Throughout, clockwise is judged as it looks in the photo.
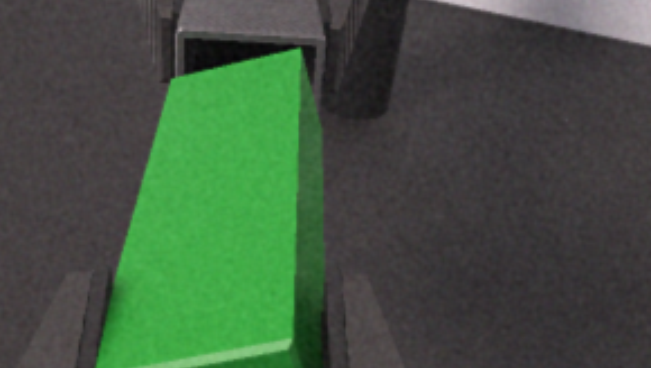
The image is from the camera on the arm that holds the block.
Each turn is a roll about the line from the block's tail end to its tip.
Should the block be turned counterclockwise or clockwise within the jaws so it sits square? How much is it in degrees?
Clockwise, 16°
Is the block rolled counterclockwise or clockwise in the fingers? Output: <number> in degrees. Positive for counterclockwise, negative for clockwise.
+16
